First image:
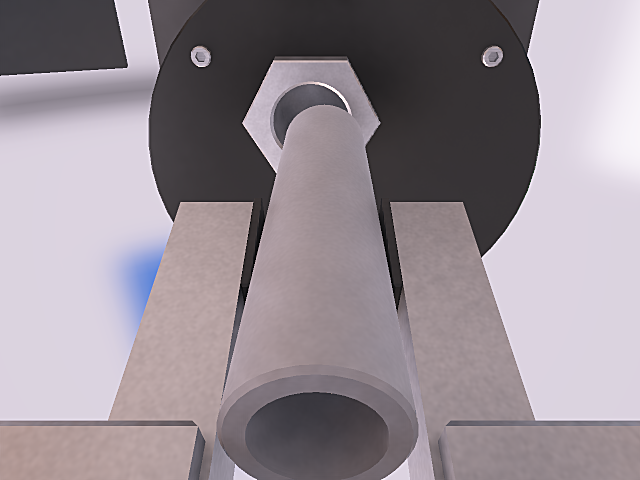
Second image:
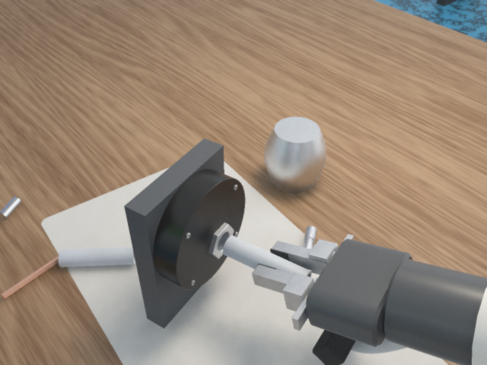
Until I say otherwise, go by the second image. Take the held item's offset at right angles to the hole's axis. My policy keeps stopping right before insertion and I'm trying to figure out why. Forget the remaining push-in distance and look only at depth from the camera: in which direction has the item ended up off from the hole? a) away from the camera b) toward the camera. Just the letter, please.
b
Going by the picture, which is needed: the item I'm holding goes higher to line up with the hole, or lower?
higher
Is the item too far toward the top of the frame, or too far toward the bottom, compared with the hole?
Too far toward the bottom
